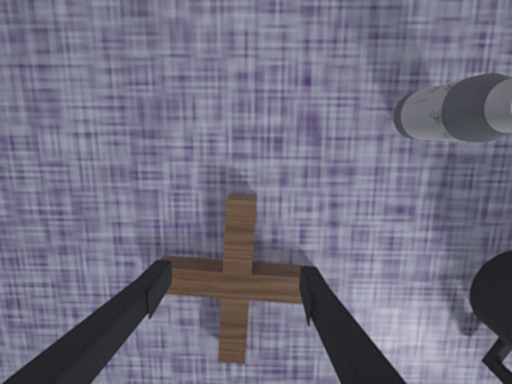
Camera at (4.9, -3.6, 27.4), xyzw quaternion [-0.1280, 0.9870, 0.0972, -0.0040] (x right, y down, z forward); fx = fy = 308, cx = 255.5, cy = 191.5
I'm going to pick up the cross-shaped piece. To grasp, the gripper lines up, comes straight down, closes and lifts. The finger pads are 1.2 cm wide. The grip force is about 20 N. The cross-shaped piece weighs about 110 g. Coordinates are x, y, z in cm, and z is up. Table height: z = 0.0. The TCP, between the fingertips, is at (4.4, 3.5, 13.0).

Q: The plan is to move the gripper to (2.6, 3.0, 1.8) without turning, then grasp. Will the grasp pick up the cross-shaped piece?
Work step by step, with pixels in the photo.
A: Open fingertips: (230, 212) and (305, 215)
Their height above the table: 1.8 cm
Way in: a finger hits the cross-shaped piece at (228, 221).
Answer: No.

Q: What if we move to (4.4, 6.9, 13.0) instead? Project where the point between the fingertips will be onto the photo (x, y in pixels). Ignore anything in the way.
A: (219, 333)

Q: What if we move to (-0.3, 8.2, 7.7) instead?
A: (290, 316)

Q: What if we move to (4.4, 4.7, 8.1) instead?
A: (237, 257)

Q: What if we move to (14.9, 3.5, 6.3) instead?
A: (99, 194)

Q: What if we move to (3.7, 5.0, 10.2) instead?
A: (244, 278)

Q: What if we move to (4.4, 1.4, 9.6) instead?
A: (248, 216)

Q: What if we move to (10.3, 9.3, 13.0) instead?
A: (101, 346)

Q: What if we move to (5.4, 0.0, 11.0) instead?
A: (236, 195)
